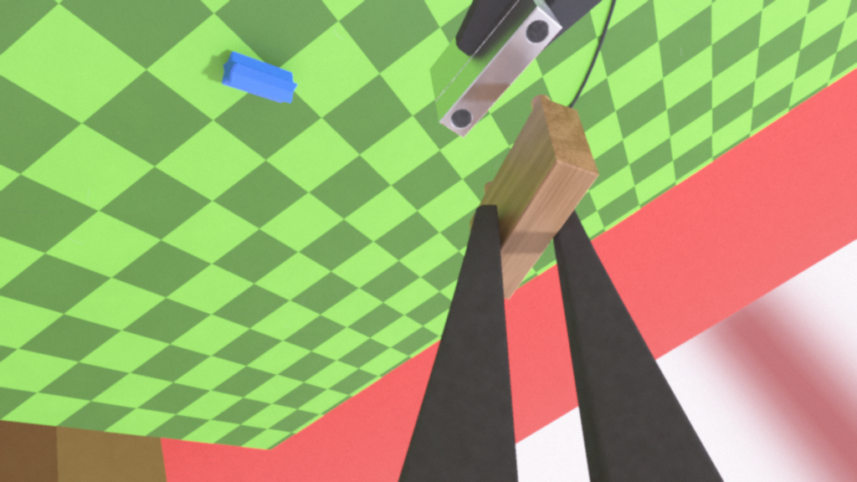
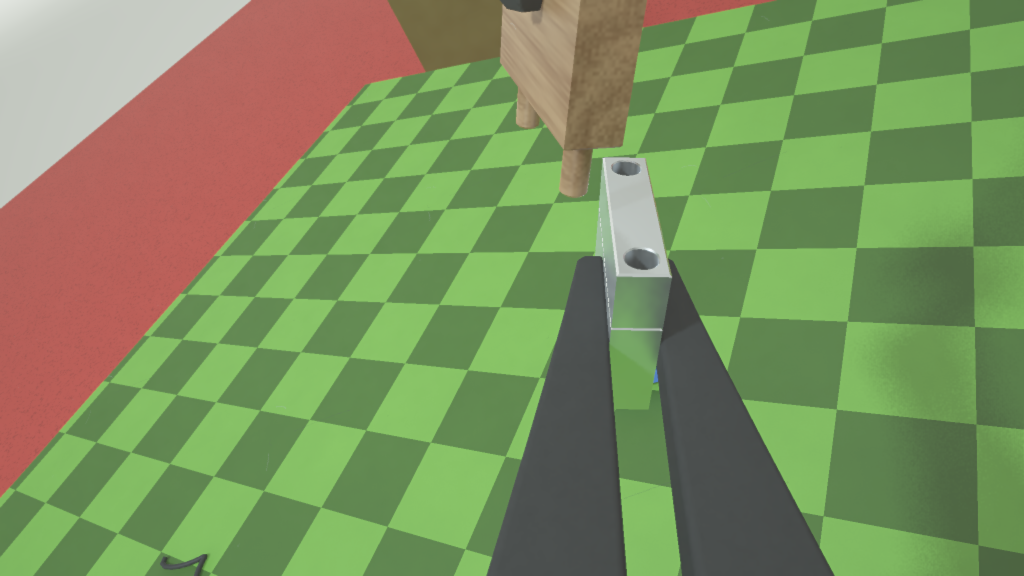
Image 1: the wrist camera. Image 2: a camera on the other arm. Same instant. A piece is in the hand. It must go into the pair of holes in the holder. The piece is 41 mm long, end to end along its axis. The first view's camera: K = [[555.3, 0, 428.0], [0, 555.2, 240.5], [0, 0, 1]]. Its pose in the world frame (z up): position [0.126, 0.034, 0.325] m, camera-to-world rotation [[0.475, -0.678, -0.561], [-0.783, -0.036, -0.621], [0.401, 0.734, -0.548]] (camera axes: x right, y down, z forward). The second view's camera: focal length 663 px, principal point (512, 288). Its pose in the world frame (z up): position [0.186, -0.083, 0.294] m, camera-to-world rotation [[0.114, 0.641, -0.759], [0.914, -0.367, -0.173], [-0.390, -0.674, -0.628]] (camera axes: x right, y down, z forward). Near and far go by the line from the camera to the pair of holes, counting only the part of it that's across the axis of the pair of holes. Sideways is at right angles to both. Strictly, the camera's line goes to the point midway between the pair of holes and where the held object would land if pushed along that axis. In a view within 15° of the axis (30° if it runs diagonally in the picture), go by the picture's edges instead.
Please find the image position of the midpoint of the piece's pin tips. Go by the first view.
(514, 146)
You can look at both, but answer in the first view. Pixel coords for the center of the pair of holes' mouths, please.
(497, 77)
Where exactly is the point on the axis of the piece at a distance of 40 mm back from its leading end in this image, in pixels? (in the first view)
(529, 235)
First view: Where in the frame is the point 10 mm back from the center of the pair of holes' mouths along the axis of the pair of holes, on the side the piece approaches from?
(503, 94)
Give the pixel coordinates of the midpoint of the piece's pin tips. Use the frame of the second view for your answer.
(548, 156)
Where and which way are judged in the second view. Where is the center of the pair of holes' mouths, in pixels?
(633, 208)
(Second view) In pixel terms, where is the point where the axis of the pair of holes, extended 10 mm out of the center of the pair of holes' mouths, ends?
(638, 164)
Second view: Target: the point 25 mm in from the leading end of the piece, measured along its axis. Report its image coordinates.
(560, 33)
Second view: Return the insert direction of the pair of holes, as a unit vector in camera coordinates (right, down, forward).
[0.02, 0.76, 0.65]
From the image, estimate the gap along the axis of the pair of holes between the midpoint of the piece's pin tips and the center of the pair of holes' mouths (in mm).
4.9 mm
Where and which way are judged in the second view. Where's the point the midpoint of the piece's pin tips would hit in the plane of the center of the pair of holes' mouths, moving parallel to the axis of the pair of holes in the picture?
(547, 176)
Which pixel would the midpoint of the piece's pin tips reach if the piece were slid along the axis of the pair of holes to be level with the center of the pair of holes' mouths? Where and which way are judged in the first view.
(511, 138)
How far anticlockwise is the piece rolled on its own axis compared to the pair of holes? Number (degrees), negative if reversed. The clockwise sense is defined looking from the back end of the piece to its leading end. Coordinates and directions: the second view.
17
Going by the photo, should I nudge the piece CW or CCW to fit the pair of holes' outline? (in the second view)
Nudge it 17° CW.
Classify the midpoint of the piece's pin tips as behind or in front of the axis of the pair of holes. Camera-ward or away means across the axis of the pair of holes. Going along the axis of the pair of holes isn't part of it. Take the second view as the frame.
Behind
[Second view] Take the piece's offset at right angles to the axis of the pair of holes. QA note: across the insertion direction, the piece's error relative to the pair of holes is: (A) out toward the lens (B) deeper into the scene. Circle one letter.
B
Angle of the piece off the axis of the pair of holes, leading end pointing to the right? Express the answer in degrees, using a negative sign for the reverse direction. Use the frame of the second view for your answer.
-4
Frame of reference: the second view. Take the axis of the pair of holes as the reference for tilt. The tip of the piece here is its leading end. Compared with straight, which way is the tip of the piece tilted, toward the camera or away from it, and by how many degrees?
Toward the camera, 4°
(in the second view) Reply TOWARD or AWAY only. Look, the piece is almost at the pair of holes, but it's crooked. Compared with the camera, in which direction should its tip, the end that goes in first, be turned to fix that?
AWAY
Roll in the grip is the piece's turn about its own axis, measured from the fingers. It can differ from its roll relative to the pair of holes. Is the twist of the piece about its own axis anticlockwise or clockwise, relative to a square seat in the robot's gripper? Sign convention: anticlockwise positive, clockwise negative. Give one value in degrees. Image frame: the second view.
-23
